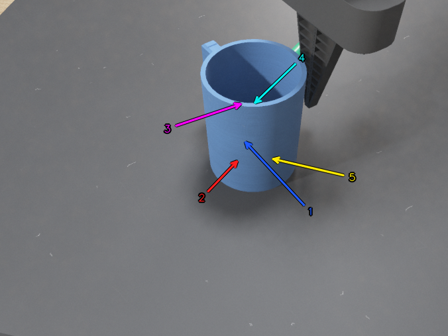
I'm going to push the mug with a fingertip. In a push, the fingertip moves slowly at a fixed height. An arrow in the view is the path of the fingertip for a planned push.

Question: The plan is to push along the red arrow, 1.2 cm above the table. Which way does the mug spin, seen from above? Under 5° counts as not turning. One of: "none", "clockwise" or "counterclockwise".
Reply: none
